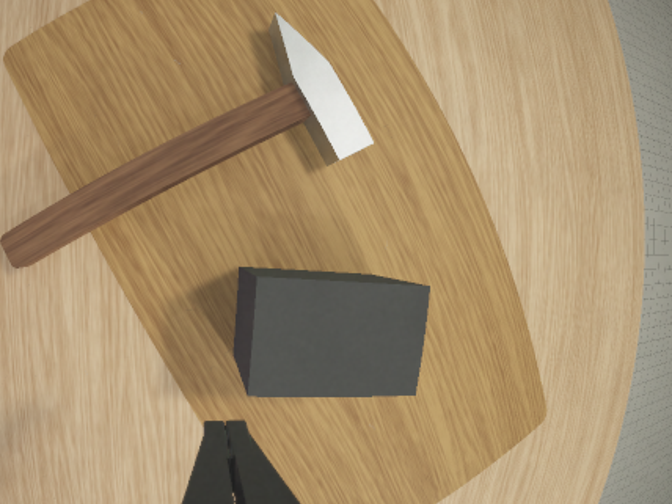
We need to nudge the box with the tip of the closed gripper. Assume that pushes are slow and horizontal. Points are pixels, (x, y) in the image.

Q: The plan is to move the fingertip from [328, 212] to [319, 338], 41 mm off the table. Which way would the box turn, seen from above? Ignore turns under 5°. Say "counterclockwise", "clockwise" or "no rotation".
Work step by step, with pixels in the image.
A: In the image, it goes mostly down.
The center of mass is at [321, 325].
The push's line passes through the center of mass.
Pushing down, through the center of mass, slides it with almost no turn.
Answer: no rotation
